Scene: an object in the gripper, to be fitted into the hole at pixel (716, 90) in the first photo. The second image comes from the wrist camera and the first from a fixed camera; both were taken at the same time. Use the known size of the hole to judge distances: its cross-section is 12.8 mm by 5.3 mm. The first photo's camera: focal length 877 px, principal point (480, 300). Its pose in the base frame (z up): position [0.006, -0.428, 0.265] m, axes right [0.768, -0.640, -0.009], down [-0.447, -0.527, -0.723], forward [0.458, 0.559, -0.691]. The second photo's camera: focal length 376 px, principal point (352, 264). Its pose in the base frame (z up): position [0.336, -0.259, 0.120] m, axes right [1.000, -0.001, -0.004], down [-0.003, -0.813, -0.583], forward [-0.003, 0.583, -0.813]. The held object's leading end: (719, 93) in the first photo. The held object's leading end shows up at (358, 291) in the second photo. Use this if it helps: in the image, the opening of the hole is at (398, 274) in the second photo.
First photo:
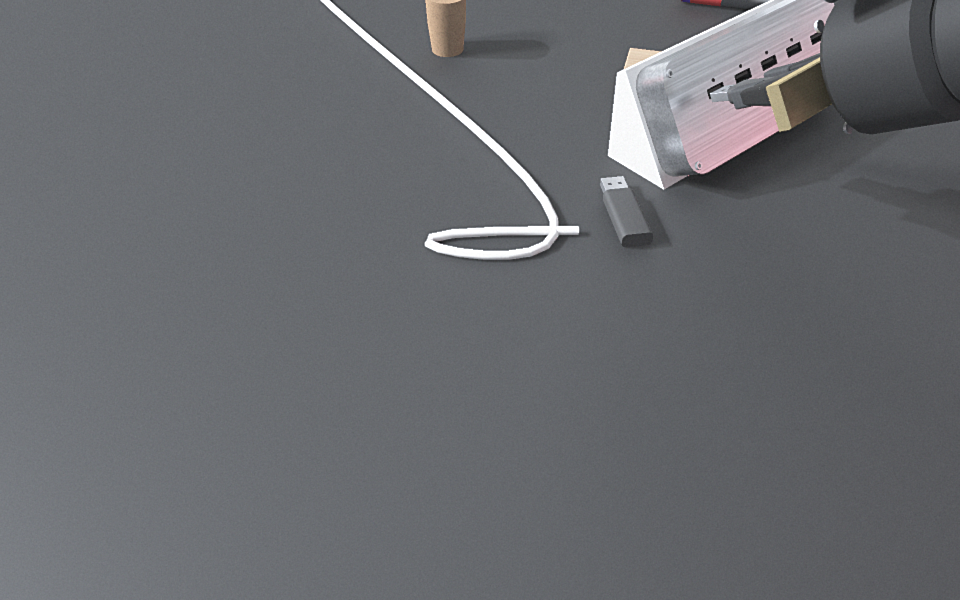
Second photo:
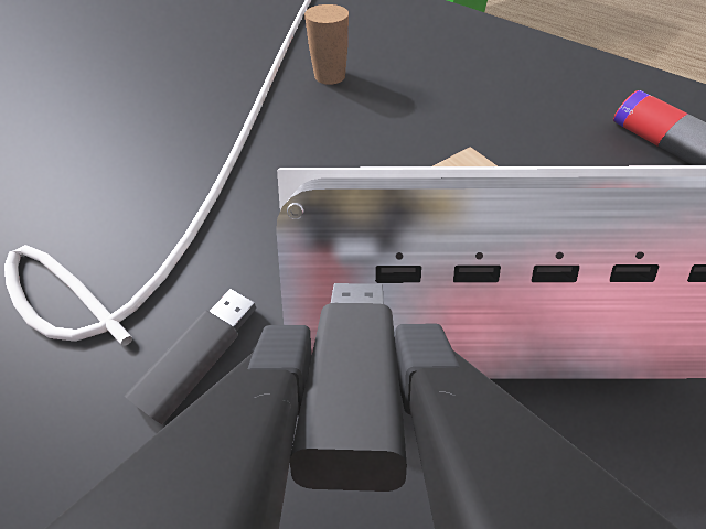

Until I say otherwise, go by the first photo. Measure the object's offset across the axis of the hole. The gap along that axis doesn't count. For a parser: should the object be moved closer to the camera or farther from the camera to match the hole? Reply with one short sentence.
It should be moved farther from the camera.

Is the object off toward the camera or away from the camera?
toward the camera

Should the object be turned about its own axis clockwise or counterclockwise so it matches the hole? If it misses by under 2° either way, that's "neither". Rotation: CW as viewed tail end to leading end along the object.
neither

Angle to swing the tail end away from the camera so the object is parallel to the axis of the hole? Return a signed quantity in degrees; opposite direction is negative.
1
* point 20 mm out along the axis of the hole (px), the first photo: (747, 83)
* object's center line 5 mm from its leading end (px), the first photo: (726, 93)
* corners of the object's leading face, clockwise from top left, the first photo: (709, 93), (726, 85), (728, 94), (711, 102)
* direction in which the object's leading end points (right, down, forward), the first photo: [-0.52, -0.12, 0.84]
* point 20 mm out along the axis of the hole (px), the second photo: (408, 307)
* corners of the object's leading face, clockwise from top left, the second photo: (333, 282), (382, 283), (382, 299), (334, 298)
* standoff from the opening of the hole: 11.6 mm
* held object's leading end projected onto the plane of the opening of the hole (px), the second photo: (357, 273)
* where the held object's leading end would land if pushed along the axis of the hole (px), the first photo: (701, 97)
